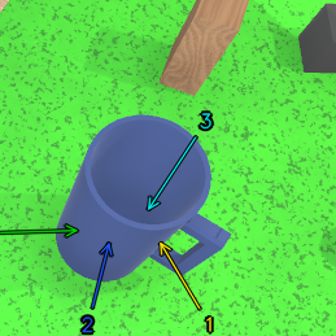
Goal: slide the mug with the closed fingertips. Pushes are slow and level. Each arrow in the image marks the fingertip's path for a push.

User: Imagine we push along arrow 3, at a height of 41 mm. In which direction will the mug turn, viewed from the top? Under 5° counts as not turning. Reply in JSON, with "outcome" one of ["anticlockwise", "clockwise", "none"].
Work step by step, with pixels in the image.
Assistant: The push goes from (195, 137) to (148, 208).
In the image, it goes mostly down.
The center of mass is at (124, 218). Projected to the push's height, it's at (129, 212).
The push's line passes right of the center of mass.
Pushing down, right of the center of mass, turns it clockwise.
Answer: {"outcome": "clockwise"}
